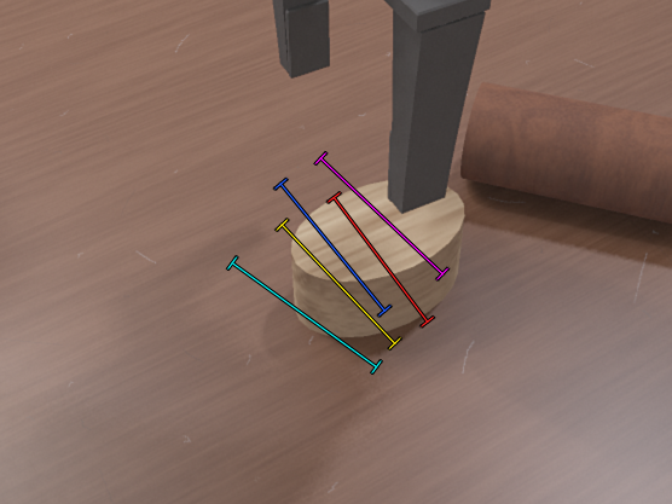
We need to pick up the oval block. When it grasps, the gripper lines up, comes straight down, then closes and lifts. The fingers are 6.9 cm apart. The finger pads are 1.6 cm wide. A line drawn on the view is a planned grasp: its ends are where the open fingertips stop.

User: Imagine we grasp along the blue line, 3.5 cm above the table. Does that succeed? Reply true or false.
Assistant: false
